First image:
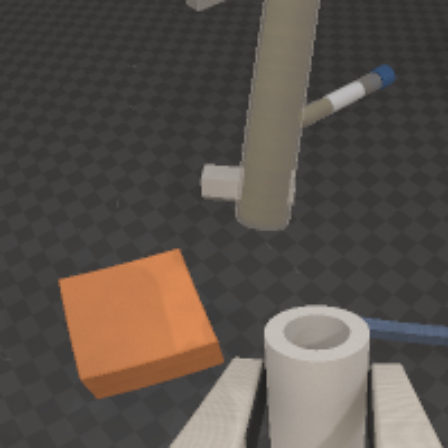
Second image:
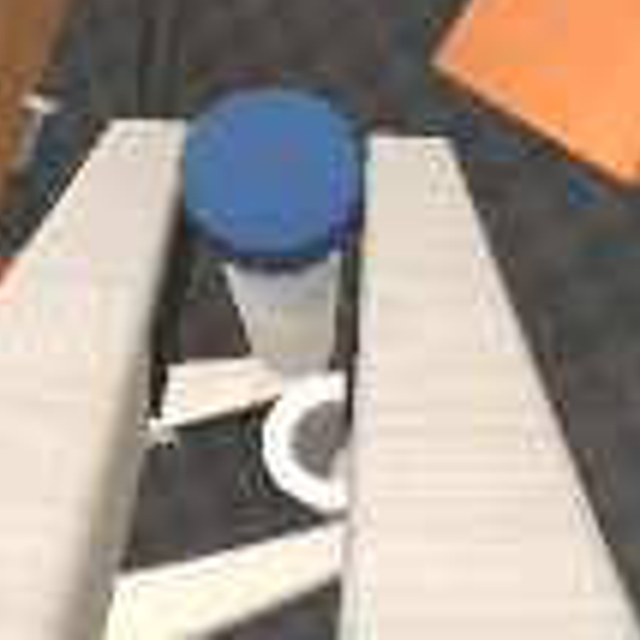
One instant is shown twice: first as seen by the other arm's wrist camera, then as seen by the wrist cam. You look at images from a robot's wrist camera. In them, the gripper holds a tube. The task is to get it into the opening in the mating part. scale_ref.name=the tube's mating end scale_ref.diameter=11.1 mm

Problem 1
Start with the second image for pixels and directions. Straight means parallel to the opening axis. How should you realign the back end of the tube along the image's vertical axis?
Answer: Tilt it up
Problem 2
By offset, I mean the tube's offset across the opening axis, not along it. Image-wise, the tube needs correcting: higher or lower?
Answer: Lower
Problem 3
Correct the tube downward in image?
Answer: Yes
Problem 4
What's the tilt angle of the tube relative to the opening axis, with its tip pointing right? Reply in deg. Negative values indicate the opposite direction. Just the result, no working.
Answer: -8
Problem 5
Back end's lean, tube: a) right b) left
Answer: a
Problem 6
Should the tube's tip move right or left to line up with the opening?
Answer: right
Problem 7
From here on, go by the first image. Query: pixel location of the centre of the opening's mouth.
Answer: (317, 331)
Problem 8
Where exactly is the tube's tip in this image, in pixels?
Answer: (261, 222)
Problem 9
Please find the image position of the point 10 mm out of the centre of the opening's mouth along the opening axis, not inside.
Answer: (317, 293)
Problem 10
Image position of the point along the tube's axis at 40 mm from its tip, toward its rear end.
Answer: (287, 29)
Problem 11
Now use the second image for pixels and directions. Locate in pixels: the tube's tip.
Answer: (293, 343)
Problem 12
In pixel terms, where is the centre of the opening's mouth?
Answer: (337, 440)
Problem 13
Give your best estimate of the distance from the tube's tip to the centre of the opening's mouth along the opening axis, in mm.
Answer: 26.0 mm
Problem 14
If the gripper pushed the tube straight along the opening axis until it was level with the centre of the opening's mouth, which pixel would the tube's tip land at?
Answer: (319, 376)
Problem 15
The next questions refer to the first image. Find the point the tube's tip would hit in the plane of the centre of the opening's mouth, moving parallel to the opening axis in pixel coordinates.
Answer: (265, 327)
